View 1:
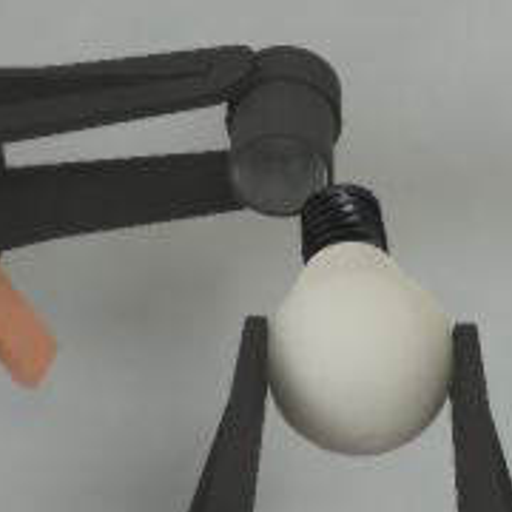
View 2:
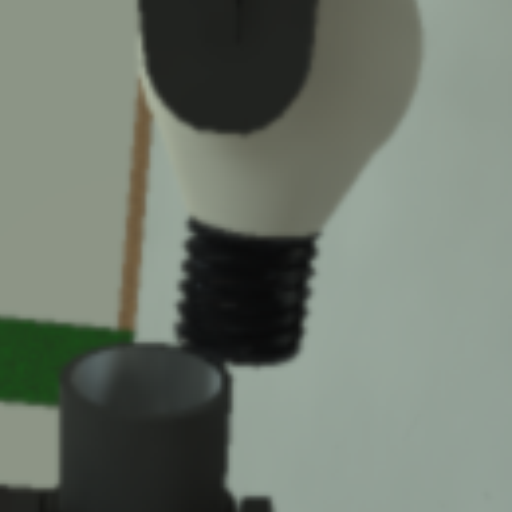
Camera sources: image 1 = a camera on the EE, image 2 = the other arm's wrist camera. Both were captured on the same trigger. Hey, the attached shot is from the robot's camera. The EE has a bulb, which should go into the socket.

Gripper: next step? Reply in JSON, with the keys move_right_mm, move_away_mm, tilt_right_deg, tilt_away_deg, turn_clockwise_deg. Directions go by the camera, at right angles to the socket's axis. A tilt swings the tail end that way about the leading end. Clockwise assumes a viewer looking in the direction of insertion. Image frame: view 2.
{"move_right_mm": -9.2, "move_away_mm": -7.5, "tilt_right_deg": -4, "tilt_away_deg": -3, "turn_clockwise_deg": 0}
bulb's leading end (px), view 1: [340, 211]
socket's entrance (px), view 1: [280, 176]
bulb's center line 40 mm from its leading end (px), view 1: [367, 414]
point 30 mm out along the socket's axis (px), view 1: [273, 310]
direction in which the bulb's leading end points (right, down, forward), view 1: [-0.10, -0.68, 0.73]
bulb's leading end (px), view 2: [237, 343]
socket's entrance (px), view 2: [146, 378]
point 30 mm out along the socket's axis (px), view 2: [155, 82]
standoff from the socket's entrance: 0.9 mm
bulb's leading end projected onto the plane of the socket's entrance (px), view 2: [236, 351]
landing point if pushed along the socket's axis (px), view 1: [339, 208]
